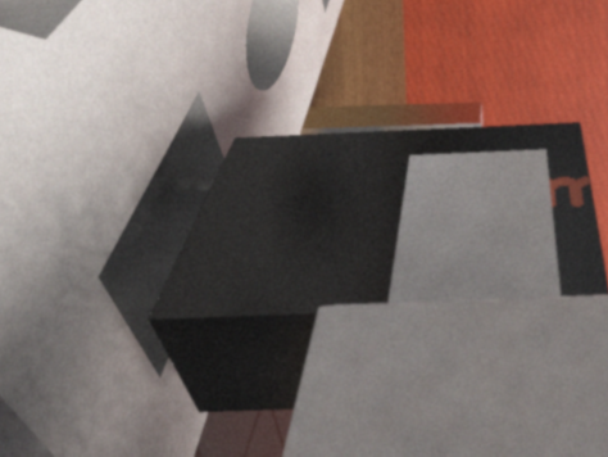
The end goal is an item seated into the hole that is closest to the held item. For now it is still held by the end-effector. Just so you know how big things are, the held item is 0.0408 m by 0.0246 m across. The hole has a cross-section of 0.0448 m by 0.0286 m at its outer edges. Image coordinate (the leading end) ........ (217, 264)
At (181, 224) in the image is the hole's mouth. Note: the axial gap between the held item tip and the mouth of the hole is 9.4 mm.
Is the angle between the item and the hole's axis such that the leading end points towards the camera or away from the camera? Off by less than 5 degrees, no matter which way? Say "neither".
neither
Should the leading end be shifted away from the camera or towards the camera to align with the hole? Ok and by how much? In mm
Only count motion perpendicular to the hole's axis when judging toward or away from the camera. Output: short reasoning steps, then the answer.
Leading end at (217, 264), hole at (181, 224)
Gap along the axis ≈ 9.4 mm
Pushed straight in, it lands at (165, 265)
Its miss has a component of 12.7 px towards the camera
Scale that way ≈ 2.6 px/mm
Offset = 12.7 / 2.6 = 4.9 mm
Final answer: 4.9 mm away
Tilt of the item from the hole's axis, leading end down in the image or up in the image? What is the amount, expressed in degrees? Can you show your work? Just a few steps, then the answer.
Leading end at (217, 264)
50 mm back along its center line: (495, 253)
If it were straight, that would be at (496, 257)
The difference has a component of 4.3 px up in the image
At about 5.85 px/mm, that's 4.3 / 5.85 = 0.7 mm
Its rear end leans asin(0.7 / 50) = 1° that way, so its leading end points down in the image
Final answer: 1 degree down
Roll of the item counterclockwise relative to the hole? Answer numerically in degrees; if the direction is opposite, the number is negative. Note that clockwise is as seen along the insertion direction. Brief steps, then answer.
Across its leading end, its midline runs from (173, 369) to (250, 184)
Matched to the hole, that would run from (175, 372) to (248, 181)
So it's rolled about 3° clockwise
Final answer: -3
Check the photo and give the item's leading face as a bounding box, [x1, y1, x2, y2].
[146, 137, 264, 412]
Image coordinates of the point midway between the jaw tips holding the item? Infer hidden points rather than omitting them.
(483, 211)
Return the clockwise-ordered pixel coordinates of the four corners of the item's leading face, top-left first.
(233, 137), (264, 226), (197, 412), (146, 319)
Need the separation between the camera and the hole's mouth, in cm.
14.5 cm
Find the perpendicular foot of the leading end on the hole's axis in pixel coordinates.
(230, 223)
